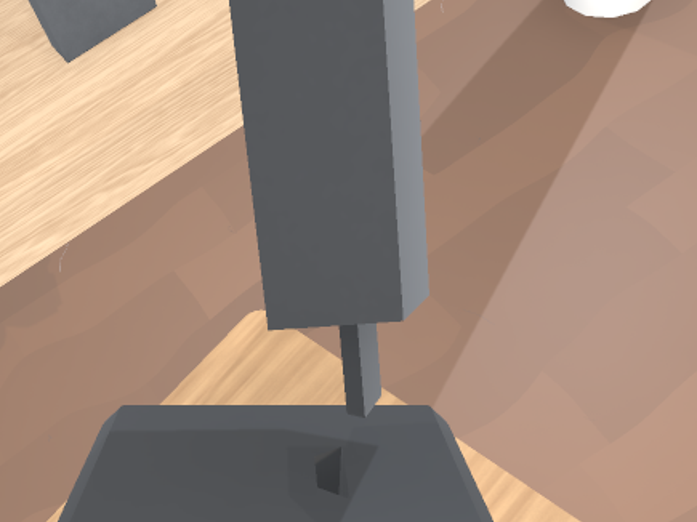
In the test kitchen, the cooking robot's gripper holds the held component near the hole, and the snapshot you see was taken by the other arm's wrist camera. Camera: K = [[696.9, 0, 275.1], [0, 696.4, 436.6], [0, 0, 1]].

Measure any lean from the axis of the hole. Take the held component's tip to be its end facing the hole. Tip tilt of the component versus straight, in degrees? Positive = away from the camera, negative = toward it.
-12°
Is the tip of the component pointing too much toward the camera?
Yes
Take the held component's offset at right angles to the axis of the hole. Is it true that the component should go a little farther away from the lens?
No
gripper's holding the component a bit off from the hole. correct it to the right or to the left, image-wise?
to the left
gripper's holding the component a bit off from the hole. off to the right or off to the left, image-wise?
to the right
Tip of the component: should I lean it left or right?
Left.
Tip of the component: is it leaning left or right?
Right.
